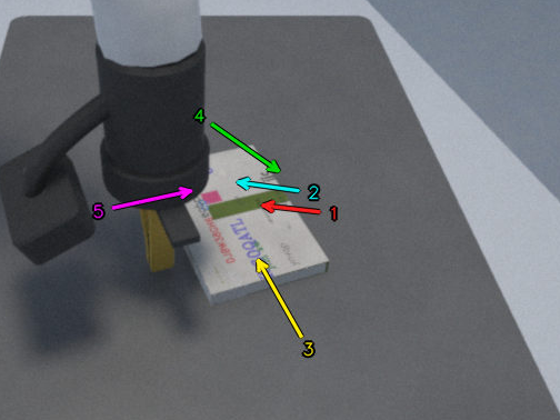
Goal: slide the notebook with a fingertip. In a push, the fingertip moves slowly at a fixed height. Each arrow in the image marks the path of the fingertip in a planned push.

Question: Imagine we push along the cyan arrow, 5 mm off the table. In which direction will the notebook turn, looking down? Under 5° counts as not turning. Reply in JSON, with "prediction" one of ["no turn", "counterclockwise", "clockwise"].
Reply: {"prediction": "counterclockwise"}
